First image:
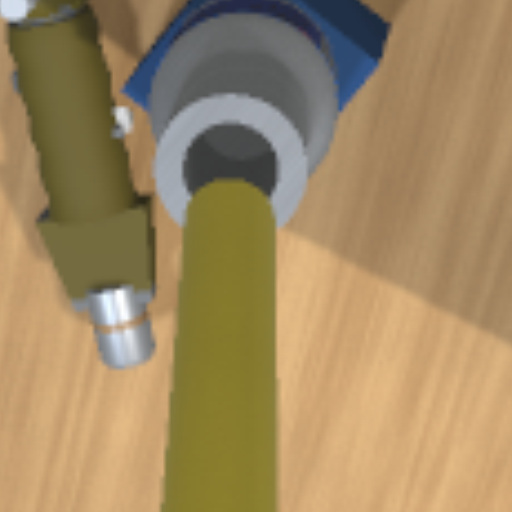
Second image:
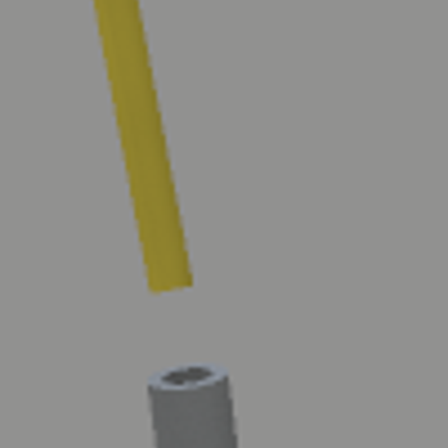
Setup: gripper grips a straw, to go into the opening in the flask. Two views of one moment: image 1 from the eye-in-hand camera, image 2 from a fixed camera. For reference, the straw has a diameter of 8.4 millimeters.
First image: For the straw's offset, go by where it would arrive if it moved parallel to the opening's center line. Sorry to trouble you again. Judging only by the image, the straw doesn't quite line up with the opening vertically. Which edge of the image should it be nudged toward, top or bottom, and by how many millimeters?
Top, 1.3 mm
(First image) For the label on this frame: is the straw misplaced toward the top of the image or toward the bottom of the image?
Bottom
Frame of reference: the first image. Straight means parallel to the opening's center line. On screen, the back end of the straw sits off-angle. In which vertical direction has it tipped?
Down
